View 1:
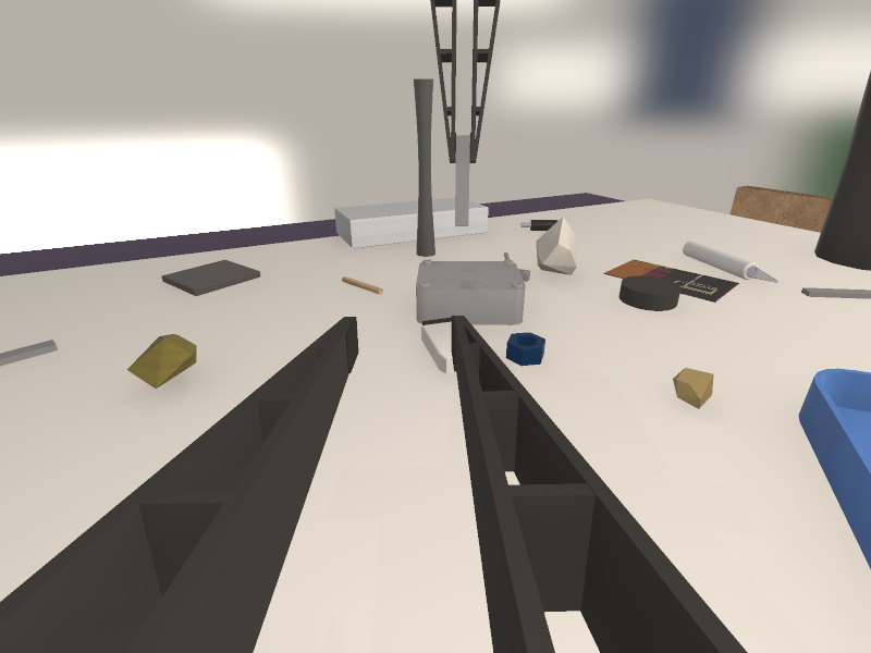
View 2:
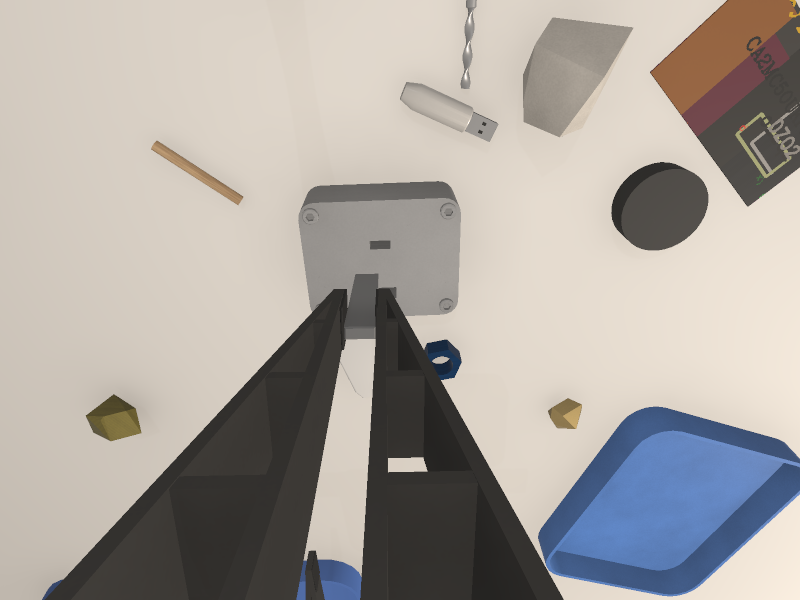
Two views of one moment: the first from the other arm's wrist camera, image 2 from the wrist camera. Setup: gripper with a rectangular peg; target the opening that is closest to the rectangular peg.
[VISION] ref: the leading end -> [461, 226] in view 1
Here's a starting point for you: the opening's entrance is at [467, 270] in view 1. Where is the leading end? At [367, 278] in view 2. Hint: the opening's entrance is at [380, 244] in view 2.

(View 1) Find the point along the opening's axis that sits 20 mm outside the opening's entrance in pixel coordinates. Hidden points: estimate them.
[468, 241]
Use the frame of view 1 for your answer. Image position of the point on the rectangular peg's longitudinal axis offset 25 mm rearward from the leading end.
[462, 186]
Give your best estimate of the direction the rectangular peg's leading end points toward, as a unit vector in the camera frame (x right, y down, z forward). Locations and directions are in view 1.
[0.00, 0.97, 0.25]
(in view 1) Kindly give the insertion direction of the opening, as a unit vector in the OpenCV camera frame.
[0.00, 0.90, 0.43]
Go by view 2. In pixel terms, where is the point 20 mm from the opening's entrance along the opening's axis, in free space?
[379, 264]
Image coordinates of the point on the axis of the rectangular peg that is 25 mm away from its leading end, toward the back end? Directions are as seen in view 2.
[364, 298]
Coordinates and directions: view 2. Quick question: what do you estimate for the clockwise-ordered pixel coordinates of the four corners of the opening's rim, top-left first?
[369, 241], [390, 240], [390, 248], [370, 249]
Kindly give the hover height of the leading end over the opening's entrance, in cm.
3.04
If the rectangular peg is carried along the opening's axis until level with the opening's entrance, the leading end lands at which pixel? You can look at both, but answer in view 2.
[369, 246]
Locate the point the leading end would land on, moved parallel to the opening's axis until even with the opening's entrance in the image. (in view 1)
[460, 270]
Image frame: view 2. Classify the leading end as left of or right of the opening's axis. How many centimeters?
0.48 cm left
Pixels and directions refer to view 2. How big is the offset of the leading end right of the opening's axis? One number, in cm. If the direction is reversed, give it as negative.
-0.48
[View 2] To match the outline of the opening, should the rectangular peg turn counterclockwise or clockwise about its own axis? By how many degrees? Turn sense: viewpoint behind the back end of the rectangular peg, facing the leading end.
2° counterclockwise
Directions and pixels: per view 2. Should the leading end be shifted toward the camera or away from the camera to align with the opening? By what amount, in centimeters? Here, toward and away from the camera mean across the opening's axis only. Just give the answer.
0.09 cm toward
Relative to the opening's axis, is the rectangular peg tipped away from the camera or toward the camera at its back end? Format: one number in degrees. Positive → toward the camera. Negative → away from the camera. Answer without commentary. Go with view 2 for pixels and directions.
11
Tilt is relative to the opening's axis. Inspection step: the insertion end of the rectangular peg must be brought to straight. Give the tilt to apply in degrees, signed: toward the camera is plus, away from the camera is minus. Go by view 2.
11°
